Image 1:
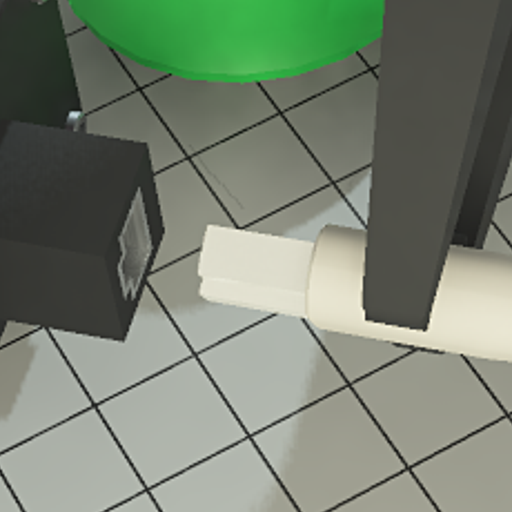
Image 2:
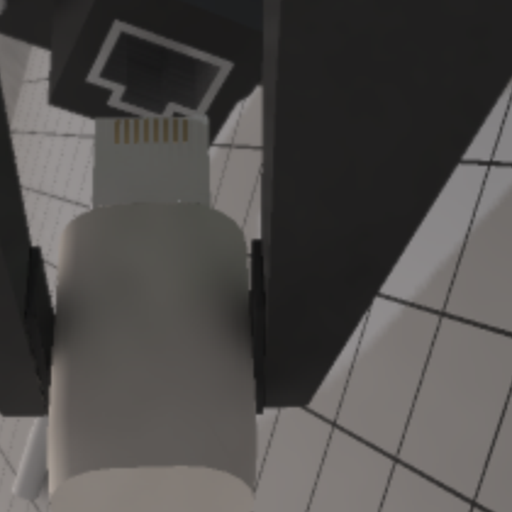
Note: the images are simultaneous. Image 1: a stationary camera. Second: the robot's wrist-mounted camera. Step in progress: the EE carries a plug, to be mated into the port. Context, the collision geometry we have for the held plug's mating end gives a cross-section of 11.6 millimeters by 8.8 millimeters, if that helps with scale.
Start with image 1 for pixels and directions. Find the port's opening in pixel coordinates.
(135, 243)

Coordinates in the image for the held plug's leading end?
(210, 256)

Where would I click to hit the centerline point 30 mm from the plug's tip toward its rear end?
(432, 295)

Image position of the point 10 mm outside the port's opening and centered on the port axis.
(207, 256)

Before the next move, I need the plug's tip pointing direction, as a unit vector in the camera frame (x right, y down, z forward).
[-0.96, -0.17, 0.20]

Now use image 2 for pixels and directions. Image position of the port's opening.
(159, 71)

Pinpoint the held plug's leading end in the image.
(153, 139)

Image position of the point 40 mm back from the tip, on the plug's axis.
(152, 460)

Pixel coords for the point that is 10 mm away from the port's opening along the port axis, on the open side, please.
(160, 135)

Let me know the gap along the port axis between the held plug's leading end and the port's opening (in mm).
10.6 mm

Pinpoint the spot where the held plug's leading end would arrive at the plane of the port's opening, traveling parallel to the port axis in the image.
(153, 72)

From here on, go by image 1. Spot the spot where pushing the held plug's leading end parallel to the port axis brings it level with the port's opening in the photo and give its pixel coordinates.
(134, 243)

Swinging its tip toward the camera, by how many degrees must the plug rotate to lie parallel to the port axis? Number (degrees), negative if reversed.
0

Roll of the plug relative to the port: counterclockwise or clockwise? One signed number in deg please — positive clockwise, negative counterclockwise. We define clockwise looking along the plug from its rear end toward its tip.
-26
